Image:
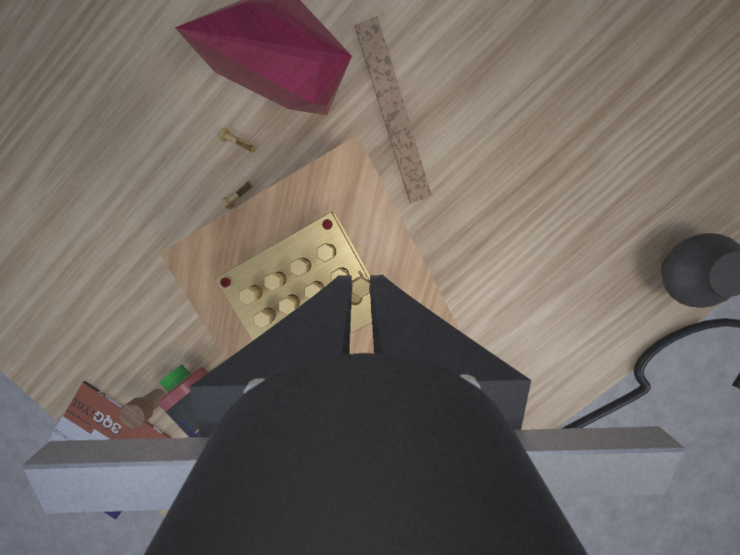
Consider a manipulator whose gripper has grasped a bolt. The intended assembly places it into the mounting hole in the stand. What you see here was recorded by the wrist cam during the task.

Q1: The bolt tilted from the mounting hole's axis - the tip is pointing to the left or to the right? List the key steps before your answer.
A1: Tip at (360, 275)
20 mm back along its center line: (360, 283)
If it were straight, that would be at (358, 281)
The difference has a component of 2.7 px to the right
At about 1.92 px/mm, that's 2.7 / 1.92 = 1.4 mm
Its rear end leans asin(1.4 / 20) = 4° that way, so its tip points to the left
Answer: left

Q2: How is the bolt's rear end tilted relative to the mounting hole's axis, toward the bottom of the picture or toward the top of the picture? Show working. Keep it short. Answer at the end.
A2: Tip at (360, 275)
20 mm back along its center line: (360, 283)
If it were straight, that would be at (358, 281)
The difference has a component of 2.7 px toward the bottom of the picture
At about 1.9 px/mm, that's 2.7 / 1.9 = 1.4 mm
Its rear end leans asin(1.4 / 20) = 4° that way, so its tip points toward the top of the picture
Answer: down

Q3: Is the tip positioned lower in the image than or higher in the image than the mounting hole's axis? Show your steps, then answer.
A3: Tip at (360, 275), mounting hole at (354, 297)
Gap along the axis ≈ 1.9 mm
Pushed straight in, it lands at (360, 275)
Its miss has a component of 22.7 px toward the top of the picture
Scale that way ≈ 1.66 px/mm
Offset = 22.7 / 1.66 = 13.7 mm
Answer: higher
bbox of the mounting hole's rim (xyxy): [348, 292, 360, 303]
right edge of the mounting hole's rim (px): (360, 297)
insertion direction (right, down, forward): [0.04, -0.15, 0.99]
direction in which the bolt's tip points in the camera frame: [-0.03, -0.22, 0.98]
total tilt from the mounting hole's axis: 6°
